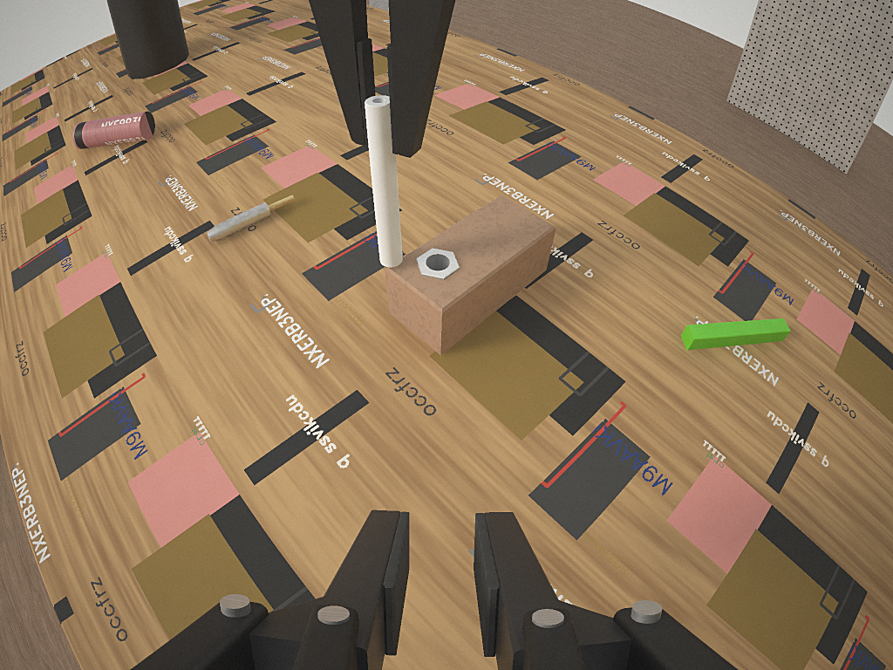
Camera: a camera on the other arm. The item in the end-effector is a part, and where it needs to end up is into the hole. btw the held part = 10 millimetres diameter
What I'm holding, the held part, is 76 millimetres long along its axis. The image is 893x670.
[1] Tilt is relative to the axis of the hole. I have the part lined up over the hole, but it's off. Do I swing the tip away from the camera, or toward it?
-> Away from the camera.
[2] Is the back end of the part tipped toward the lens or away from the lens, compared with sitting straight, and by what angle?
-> Away from the lens, 2°
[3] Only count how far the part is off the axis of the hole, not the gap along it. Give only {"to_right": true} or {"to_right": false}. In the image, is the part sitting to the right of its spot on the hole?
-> {"to_right": false}
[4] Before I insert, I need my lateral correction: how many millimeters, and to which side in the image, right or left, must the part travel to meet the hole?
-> 20.4 mm, right
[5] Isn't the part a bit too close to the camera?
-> No
